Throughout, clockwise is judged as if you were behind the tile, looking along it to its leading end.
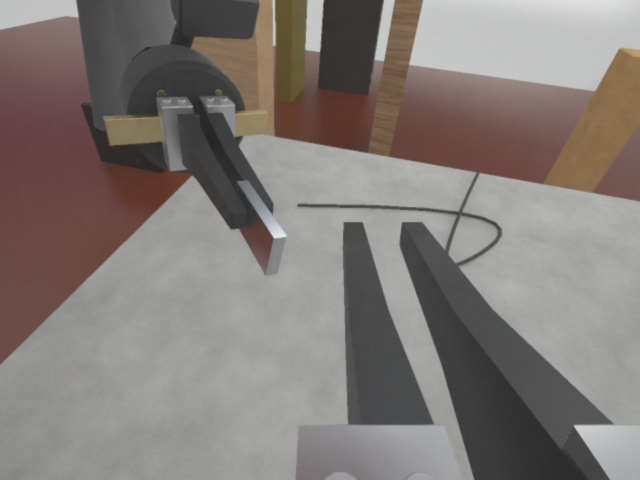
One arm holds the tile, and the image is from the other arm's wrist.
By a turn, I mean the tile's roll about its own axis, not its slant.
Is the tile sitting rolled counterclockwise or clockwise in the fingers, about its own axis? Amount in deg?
Counterclockwise, 6°

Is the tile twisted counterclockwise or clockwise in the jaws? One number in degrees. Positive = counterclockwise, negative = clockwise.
6
